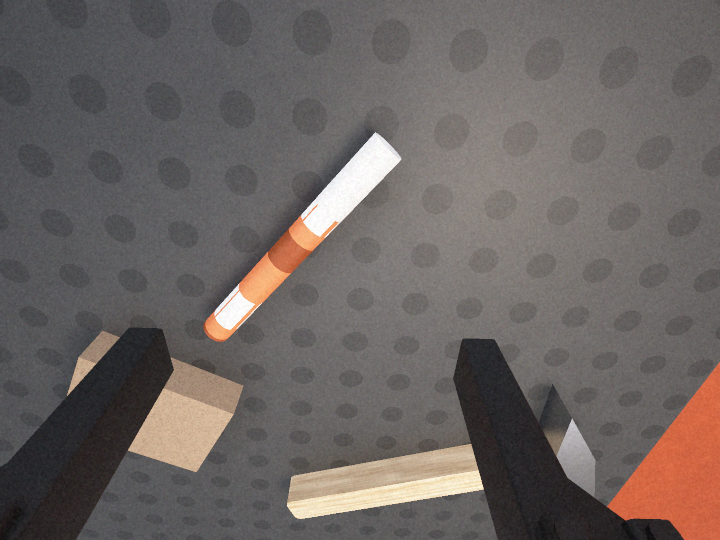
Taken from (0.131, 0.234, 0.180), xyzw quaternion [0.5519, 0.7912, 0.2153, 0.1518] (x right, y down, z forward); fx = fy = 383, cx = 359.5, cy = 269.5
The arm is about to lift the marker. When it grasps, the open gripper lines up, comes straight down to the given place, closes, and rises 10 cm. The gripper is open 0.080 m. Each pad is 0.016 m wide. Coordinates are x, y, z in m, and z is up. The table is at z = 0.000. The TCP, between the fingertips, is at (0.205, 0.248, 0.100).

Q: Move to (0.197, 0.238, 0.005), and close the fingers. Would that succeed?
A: Yes
